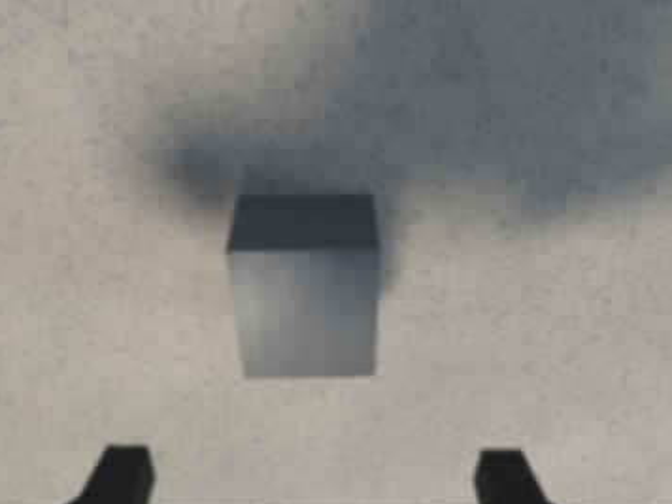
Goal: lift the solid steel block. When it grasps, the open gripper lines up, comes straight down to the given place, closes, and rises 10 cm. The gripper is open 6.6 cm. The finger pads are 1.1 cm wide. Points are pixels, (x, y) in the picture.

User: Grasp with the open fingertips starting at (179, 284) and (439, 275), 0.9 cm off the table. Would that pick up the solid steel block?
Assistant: Yes.
